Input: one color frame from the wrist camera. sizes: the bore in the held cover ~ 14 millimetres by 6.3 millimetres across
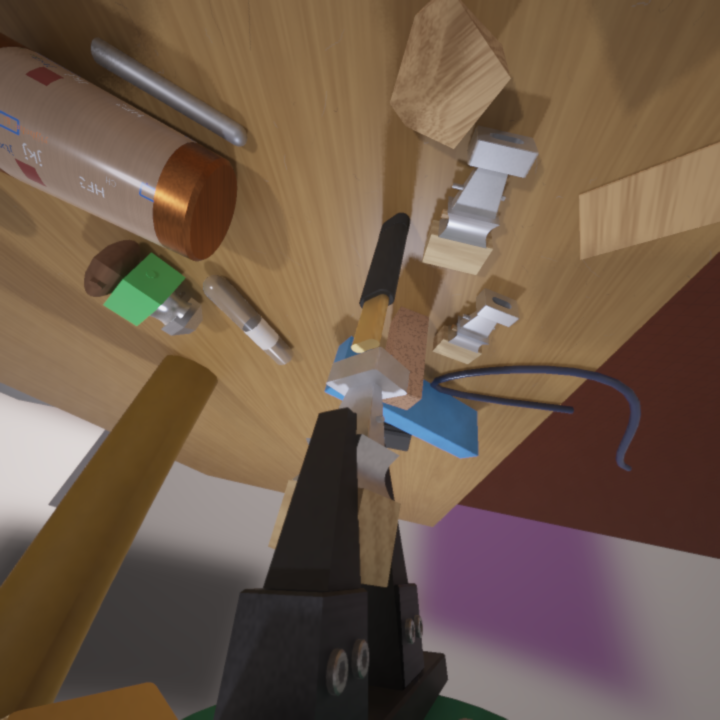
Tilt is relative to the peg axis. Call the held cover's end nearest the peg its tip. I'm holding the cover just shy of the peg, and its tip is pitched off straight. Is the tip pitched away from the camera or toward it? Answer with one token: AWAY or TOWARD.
TOWARD
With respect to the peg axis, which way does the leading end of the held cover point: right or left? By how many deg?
0.8 deg right
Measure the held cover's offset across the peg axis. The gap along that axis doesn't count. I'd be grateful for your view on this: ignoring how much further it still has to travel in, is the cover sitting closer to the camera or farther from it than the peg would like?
closer
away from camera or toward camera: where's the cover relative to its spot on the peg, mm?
toward camera, 2.7 mm
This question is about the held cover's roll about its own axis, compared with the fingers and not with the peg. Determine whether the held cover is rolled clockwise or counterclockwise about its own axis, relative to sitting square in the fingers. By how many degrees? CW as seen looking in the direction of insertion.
19.3 deg counterclockwise
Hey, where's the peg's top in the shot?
x=365, y=346
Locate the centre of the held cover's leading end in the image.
x=370, y=367
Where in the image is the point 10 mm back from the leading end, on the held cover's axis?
x=364, y=391
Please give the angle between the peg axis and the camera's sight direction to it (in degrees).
53.3
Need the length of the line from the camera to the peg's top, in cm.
10.9 cm
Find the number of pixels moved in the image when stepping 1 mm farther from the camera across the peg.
1.5
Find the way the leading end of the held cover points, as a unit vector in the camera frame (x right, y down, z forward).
[0.23, -0.82, 0.53]
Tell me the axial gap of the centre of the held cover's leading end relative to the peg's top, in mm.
10.8
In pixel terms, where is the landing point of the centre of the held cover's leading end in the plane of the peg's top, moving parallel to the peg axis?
x=375, y=344
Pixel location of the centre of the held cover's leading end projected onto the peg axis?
x=359, y=368
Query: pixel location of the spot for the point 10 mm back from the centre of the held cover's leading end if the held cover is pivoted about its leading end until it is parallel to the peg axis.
x=364, y=391
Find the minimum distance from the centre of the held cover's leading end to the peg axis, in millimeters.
4.5
